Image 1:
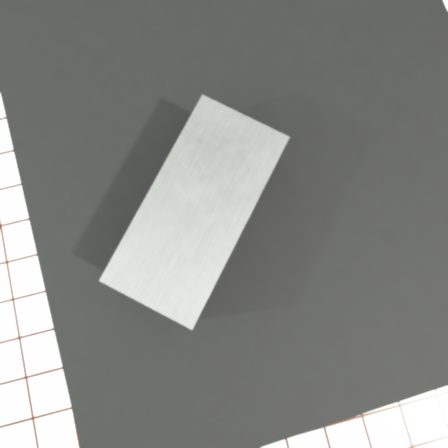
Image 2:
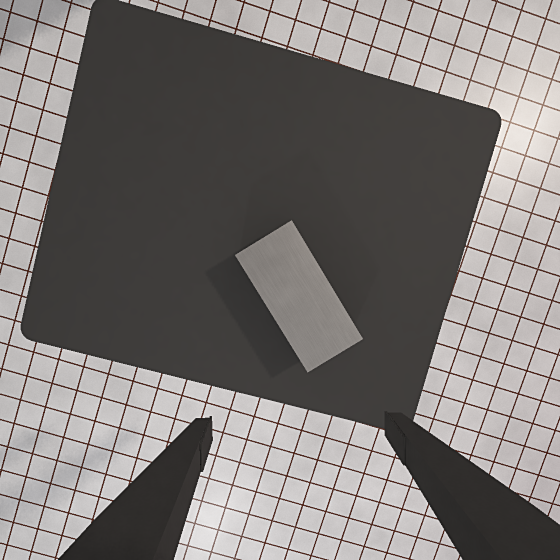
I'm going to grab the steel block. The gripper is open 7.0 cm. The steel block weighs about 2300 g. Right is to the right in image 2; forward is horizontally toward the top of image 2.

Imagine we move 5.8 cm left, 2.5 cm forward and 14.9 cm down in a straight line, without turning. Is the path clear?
Yes
